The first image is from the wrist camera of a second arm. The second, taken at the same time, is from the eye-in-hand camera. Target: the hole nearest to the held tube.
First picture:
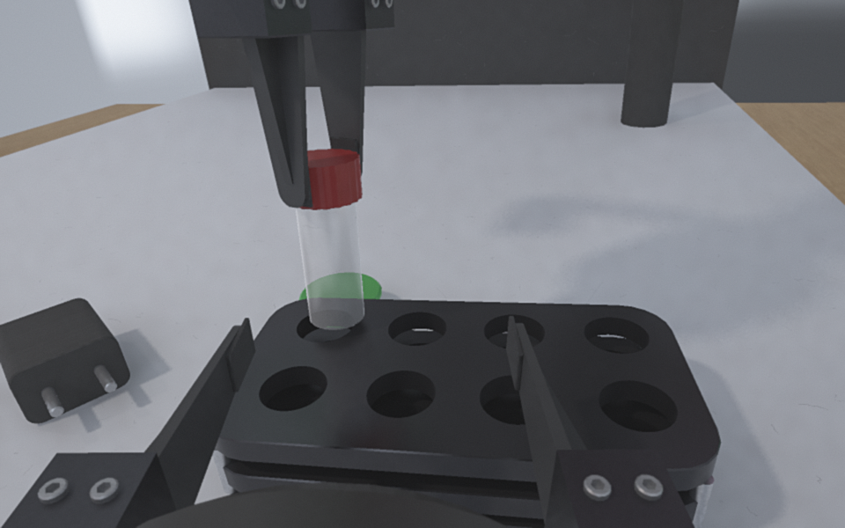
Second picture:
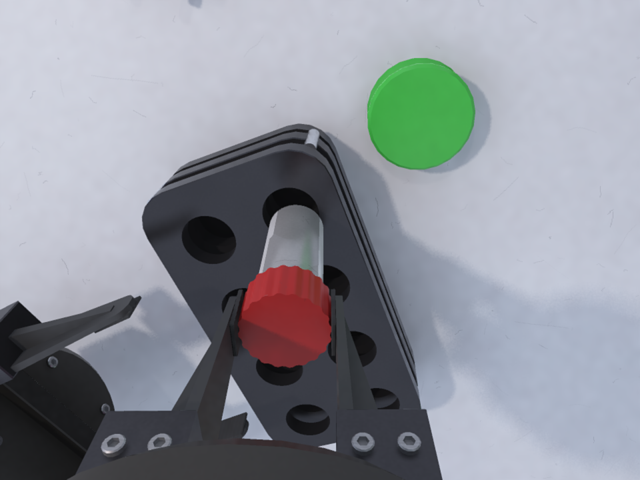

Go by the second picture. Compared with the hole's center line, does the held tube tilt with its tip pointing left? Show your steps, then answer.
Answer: Tip at (296, 228)
50 mm back along its center line: (287, 307)
If it were straight, that would be at (277, 307)
The difference has a component of 10.0 px right
At about 3.45 px/mm, that's 10.0 / 3.45 = 2.9 mm
Its rear end leans asin(2.9 / 50) = 3° that way, so its tip points left
=> Yes

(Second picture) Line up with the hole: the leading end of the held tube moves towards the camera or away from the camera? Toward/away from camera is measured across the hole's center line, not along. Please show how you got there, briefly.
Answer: The second picture: tip at (296, 228), hole at (290, 214)
The first picture: tip at (337, 317), hole at (325, 325)
Let g be the gap along the axis, d the offset away from the second picture's camera, and s the offset to the right in the second picture
s ≈ 3.6 mm
In the second picture it looks 4.6 mm out along the axis: 0.45 g + 0.89 d - 0.02 s = 4.6
In the first picture it looks 2.0 mm out along the axis: 0.84 g - 0.46 d + 0.29 s = 2.0
Solving: g = 3.1 mm, d = 3.7 mm
=> Towards

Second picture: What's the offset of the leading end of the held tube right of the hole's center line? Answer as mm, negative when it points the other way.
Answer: 3.6
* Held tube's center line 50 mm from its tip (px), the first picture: (324, 189)
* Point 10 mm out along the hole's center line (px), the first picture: (321, 302)
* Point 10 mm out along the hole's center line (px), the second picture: (287, 225)
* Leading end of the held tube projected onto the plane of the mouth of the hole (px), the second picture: (297, 224)
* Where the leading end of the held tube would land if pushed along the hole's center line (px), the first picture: (338, 324)
